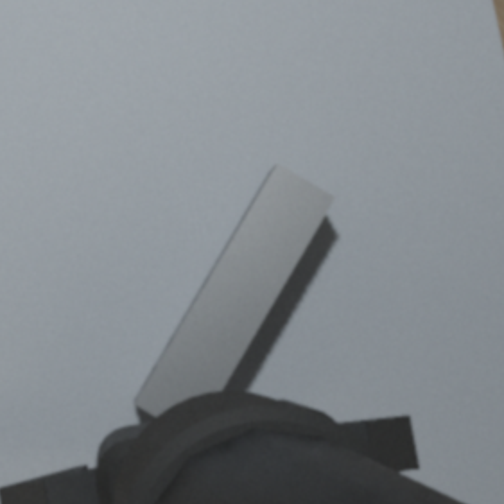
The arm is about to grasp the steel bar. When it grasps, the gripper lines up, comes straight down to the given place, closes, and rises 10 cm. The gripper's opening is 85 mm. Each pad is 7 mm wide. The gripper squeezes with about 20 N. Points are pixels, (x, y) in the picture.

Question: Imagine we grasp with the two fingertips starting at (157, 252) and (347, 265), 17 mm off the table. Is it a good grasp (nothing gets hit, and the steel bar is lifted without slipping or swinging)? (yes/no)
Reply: no
